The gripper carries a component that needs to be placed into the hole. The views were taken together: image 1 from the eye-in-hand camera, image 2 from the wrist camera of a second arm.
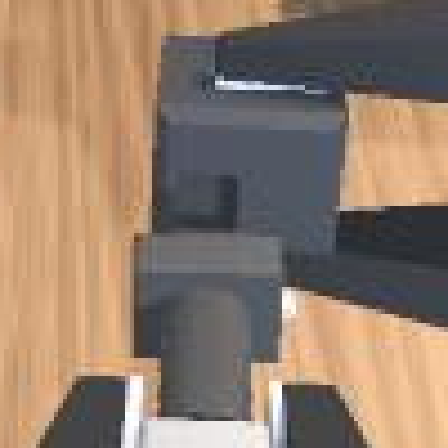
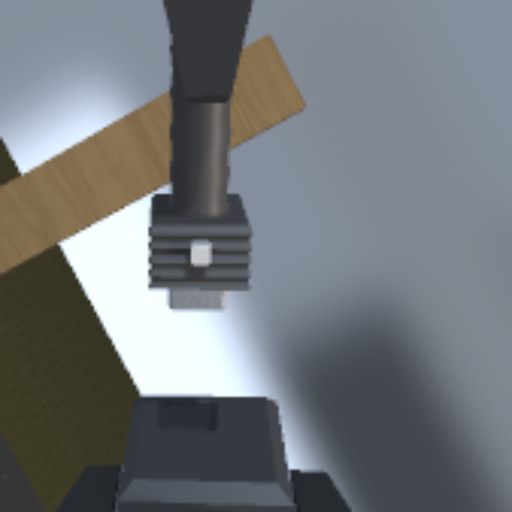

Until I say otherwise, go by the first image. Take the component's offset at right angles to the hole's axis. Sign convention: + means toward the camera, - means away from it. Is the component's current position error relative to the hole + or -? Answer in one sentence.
The error is +.

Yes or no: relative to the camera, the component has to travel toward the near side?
No
